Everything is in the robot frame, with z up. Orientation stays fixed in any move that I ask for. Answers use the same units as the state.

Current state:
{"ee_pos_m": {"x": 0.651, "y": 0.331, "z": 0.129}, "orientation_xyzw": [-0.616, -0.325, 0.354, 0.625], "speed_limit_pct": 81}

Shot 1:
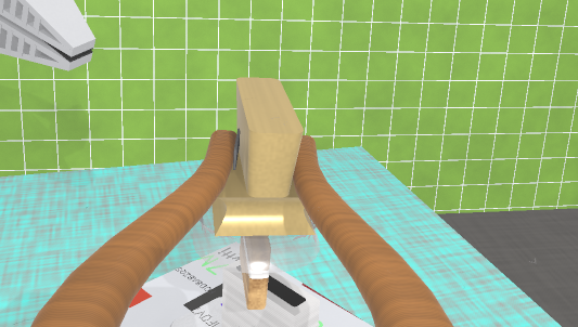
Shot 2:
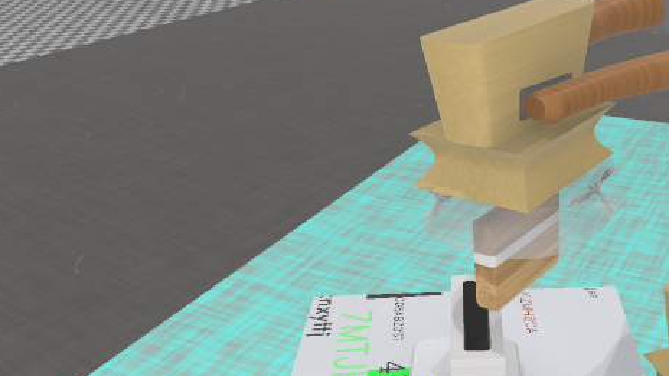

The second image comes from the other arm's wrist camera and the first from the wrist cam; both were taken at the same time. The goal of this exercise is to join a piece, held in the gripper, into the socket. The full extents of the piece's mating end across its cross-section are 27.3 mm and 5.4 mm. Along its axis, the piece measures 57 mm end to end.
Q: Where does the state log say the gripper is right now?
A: {"x": 0.651, "y": 0.331, "z": 0.129}
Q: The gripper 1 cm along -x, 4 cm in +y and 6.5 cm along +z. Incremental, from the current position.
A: {"x": -0.010, "y": 0.040, "z": 0.065}
